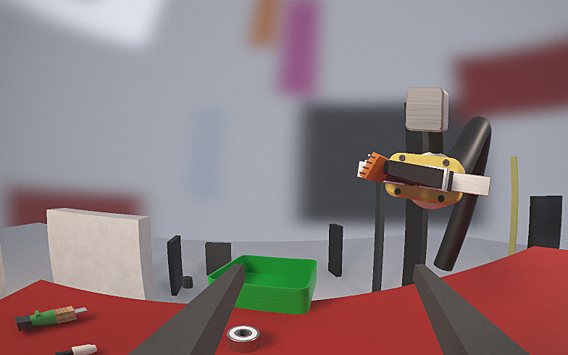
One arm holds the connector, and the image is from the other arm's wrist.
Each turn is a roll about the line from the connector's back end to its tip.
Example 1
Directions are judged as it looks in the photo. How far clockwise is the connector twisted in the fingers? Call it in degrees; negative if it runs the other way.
24.1
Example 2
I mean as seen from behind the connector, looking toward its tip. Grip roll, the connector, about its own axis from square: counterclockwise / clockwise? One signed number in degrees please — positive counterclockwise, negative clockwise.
24.1
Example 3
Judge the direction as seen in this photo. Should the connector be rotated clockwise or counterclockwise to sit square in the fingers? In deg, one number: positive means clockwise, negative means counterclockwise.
-24.1
